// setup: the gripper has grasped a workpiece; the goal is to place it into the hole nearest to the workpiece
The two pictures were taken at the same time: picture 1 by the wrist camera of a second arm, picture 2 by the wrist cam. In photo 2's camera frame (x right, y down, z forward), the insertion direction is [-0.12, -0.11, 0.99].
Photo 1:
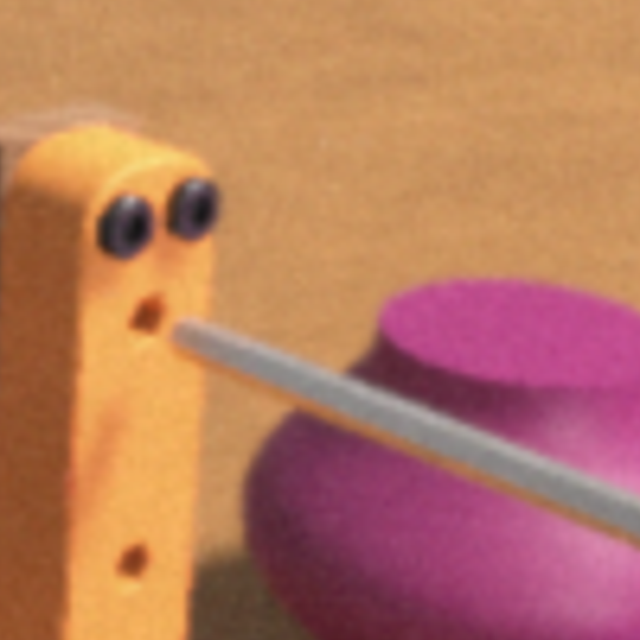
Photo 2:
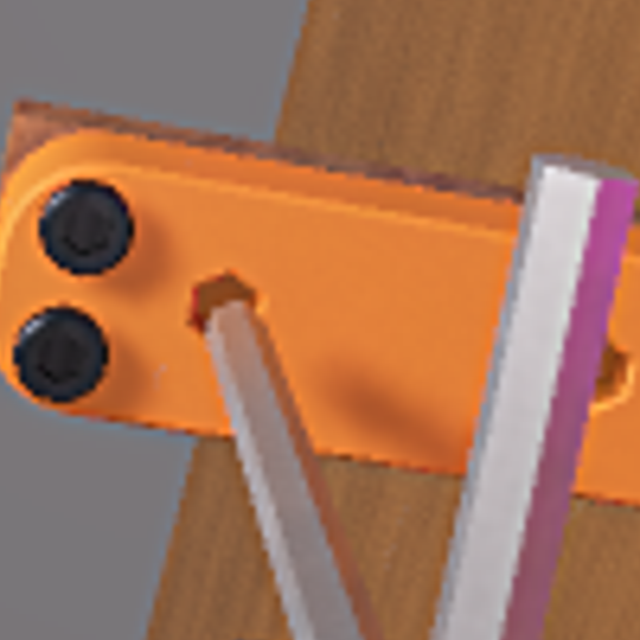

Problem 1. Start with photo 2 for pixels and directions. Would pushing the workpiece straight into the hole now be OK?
Yes. It's lined up and straight, so slide it straight in.
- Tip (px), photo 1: (180, 334)
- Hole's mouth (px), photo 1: (148, 319)
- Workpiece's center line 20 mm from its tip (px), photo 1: (345, 402)
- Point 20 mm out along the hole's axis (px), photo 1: (308, 385)
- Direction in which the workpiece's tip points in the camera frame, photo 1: [-0.74, -0.27, 0.62]
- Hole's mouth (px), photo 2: (226, 310)
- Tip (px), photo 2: (234, 327)
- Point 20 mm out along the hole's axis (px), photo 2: (253, 397)
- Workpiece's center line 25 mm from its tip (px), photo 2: (273, 442)
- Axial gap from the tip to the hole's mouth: 4.2 mm
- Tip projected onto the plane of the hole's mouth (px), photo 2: (229, 311)
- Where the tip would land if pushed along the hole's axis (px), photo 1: (148, 321)
